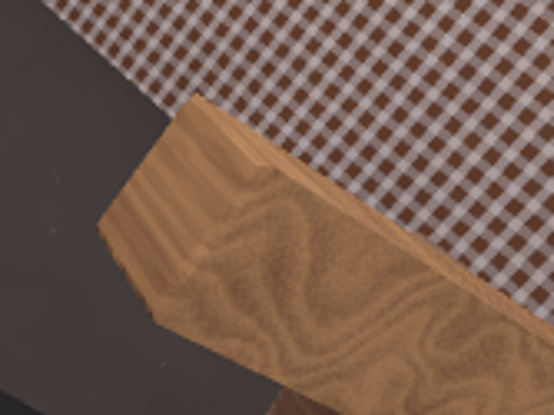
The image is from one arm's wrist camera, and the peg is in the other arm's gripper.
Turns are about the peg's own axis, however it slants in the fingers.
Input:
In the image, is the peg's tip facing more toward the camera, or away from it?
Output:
toward
